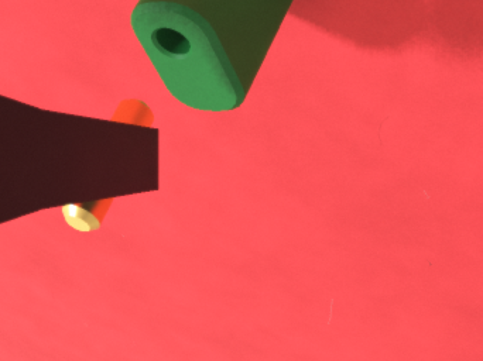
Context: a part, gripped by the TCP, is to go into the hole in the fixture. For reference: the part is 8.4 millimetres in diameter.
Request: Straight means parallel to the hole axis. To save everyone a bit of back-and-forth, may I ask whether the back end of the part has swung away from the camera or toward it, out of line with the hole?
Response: Toward
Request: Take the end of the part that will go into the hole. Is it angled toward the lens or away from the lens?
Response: Away from the lens
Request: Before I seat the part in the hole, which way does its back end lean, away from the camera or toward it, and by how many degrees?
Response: Toward the camera, by 2 degrees.
